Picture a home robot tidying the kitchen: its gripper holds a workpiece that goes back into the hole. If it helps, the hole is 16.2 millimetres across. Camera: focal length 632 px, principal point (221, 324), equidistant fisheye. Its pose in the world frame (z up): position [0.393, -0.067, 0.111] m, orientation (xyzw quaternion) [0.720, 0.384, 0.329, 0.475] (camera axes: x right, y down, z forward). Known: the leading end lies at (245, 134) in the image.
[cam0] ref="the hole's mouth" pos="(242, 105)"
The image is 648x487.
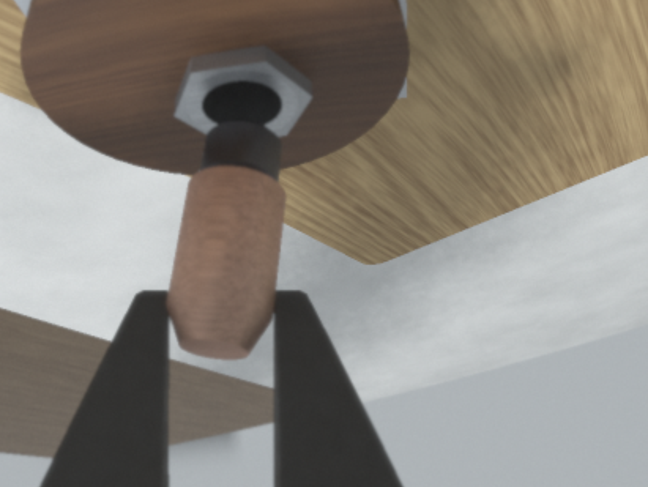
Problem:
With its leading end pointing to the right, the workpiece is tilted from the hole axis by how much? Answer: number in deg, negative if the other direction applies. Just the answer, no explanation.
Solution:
8

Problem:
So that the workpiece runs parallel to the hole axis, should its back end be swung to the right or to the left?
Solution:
Right

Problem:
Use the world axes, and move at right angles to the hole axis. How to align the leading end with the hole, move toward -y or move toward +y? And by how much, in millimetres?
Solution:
1.9 mm +y

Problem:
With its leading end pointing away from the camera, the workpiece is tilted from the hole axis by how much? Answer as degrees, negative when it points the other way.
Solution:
0

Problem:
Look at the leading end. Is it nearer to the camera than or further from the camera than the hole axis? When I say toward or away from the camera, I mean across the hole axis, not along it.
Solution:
Further

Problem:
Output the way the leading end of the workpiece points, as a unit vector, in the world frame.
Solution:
[0.09, 0.23, -0.97]

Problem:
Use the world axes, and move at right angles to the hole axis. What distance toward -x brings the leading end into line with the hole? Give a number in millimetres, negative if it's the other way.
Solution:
5.0

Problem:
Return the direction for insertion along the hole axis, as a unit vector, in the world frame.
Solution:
[0.03, 0.11, -0.99]
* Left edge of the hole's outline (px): (201, 106)
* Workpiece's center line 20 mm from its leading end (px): (232, 220)
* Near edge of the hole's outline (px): (241, 80)
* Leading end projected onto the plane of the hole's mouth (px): (245, 121)
